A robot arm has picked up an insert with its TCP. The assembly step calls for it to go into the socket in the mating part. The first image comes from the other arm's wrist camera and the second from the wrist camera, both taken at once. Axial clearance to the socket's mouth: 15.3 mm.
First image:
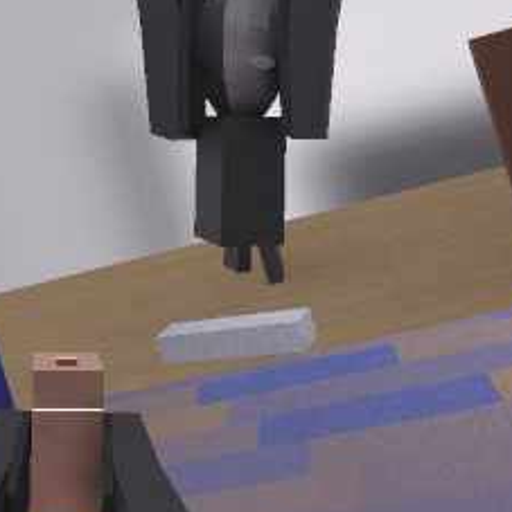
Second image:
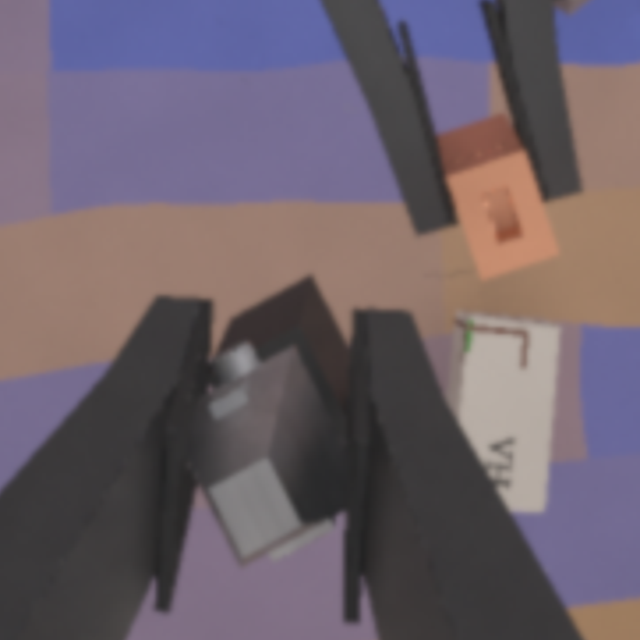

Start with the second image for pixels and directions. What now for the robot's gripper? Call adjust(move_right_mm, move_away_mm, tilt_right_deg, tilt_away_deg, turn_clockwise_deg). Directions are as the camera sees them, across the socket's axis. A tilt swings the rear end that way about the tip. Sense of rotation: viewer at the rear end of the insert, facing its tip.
adjust(28.0, -6.5, 1, 5, 10)
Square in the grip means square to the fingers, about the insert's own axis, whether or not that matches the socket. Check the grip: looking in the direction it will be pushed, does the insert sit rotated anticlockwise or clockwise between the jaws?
It sits rotated anticlockwise between the jaws.
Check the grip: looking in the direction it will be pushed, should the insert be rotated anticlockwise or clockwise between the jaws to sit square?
It should be rotated clockwise between the jaws.
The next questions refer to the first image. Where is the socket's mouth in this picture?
(66, 361)
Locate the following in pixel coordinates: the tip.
(237, 269)
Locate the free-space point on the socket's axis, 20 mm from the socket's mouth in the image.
(69, 239)
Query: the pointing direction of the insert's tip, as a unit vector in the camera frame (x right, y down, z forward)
[-0.02, 1.00, -0.01]
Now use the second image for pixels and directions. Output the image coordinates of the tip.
(297, 330)
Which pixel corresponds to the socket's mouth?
(502, 215)
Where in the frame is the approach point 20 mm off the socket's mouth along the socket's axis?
(521, 265)
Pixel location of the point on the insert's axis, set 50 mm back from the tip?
(256, 503)
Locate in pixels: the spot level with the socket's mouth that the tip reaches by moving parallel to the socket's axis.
(302, 287)
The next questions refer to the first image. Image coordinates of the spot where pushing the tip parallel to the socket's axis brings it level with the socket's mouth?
(237, 361)
